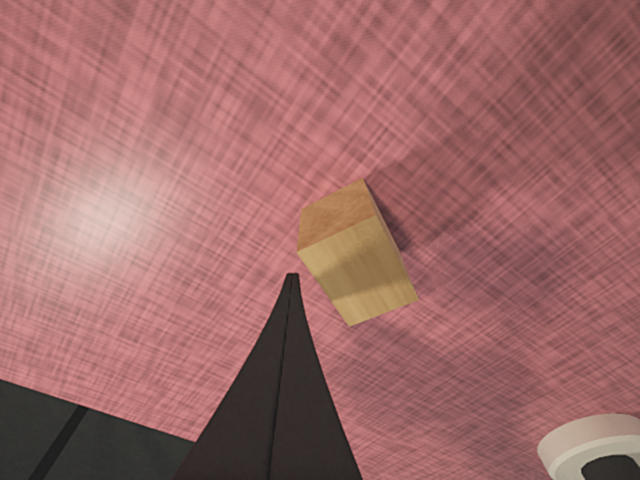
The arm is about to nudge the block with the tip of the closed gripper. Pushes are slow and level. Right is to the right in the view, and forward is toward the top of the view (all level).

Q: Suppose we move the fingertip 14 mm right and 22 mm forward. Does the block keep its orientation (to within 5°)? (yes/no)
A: no

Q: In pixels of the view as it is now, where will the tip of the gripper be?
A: (321, 240)

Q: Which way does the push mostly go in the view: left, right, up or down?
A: up

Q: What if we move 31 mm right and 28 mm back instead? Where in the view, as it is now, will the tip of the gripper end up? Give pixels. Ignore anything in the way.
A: (351, 318)

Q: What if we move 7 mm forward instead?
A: (292, 266)
